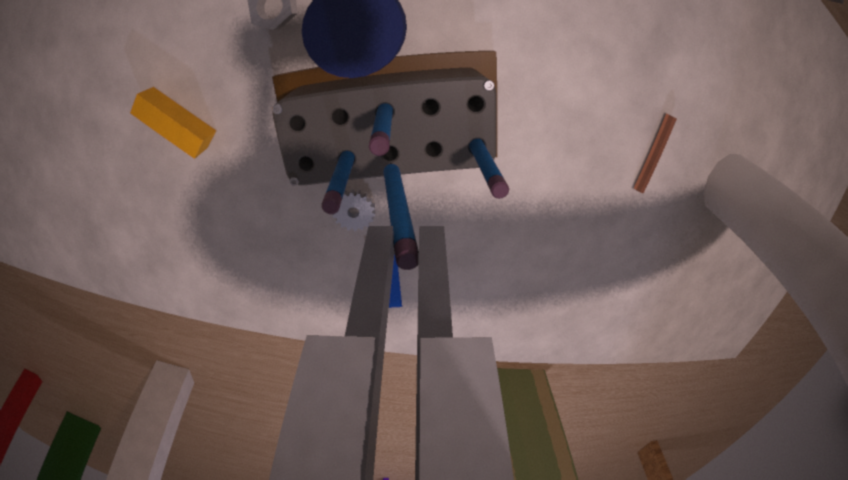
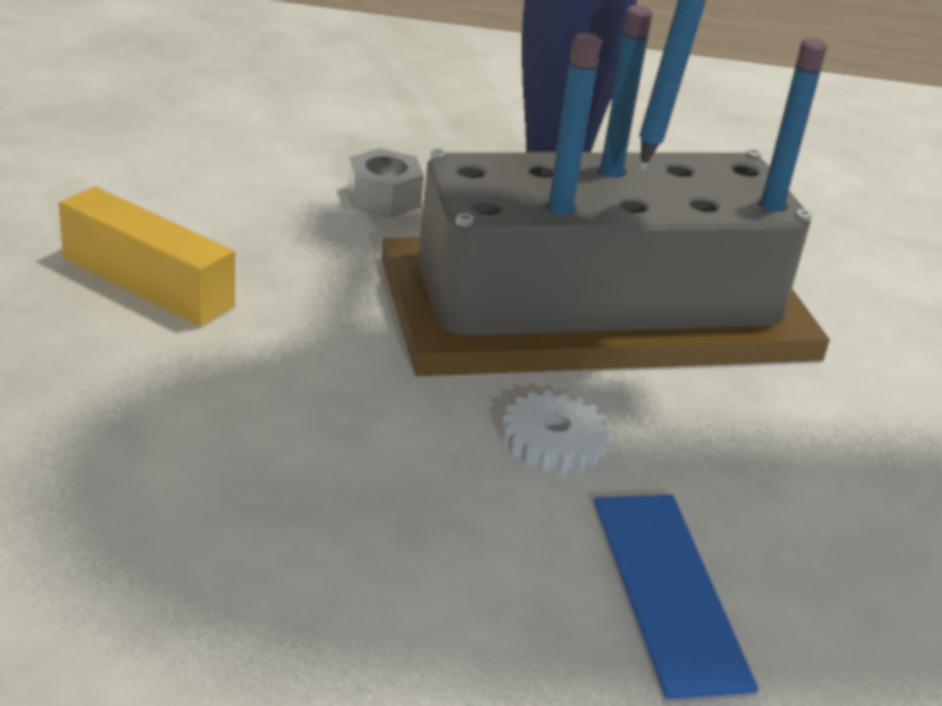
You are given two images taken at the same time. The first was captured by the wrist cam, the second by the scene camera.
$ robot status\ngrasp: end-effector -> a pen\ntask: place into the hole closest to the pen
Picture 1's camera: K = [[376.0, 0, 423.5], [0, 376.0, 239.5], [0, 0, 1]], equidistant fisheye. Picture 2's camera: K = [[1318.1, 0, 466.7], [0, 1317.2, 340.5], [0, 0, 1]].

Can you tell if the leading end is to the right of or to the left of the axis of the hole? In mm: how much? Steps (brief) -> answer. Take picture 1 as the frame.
Leading end at (390, 163), hole at (389, 153)
Gap along the axis ≈ 15.8 mm
Pushed straight in, it lands at (390, 154)
Its miss has a component of 0.9 px to the right
Scale that way ≈ 1.5 px/mm
Offset = 0.9 / 1.5 = 0.6 mm
Answer: right, 0.6 mm

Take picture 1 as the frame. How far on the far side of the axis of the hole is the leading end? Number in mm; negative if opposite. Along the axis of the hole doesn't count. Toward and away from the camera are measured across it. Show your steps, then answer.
Picture 1: leading end at (390, 163), hole at (389, 153)
Picture 2: leading end at (642, 169), hole at (633, 205)
Let g be the gap along the axis, d the offset away from picture 1's camera, and s the offset to the right in picture 1
s ≈ 0.6 mm
In picture 1 it looks 5.9 mm out along the axis: 0.35 g + 0.94 d = 5.9
In picture 2 it looks 13.9 mm out along the axis: 0.89 g - 0.45 d + 0.1 s = 13.9
Solving: g = 15.8 mm, d = 0.4 mm
Answer: +0.4

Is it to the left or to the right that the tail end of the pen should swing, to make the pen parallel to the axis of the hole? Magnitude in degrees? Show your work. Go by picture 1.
Leading end at (390, 163)
50 mm back along its center line: (396, 199)
If it were straight, that would be at (387, 199)
The difference has a component of 9.0 px to the right
At about 1.95 px/mm, that's 9.0 / 1.95 = 4.6 mm
Its tail end leans asin(4.6 / 50) = 5° that way, so its leading end points to the left
Answer: left, 5 deg
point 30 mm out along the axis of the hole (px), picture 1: (388, 171)
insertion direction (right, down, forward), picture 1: [-0.05, -0.56, 0.83]
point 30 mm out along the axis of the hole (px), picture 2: (646, 135)
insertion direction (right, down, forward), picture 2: [-0.10, 0.82, 0.56]
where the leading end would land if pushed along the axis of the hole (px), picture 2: (635, 205)
